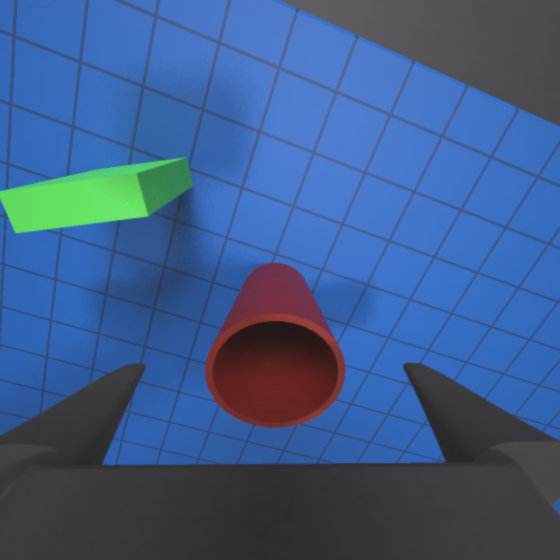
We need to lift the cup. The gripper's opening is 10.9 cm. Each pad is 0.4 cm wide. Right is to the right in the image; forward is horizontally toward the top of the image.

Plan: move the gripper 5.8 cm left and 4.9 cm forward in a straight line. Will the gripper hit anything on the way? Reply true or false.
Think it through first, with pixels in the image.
Path of the gripper's tip: [275, 366] to [115, 256]
Height above the table: 10.1 cm to 10.1 cm
Nothing is in the way.
Answer: false
